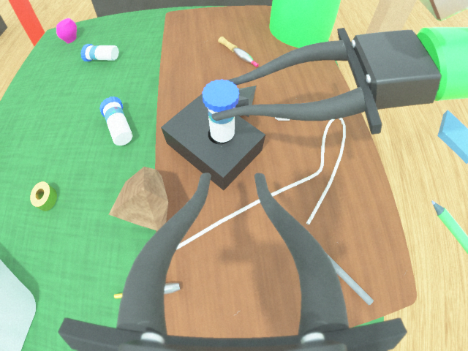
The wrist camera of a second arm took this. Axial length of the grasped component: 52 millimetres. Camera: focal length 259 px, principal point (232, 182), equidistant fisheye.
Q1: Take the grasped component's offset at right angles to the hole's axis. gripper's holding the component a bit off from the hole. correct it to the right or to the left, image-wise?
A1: to the left
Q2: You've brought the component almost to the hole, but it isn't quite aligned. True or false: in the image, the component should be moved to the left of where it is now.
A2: True
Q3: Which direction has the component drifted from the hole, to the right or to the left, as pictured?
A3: It has drifted to the right.
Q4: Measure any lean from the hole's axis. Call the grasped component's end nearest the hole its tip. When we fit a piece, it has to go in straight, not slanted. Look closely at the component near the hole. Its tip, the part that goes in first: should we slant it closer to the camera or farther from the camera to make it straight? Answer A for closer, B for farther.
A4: A
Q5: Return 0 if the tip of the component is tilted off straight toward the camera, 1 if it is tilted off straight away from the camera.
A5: 1
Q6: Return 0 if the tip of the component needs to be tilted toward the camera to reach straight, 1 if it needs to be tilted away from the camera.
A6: 0
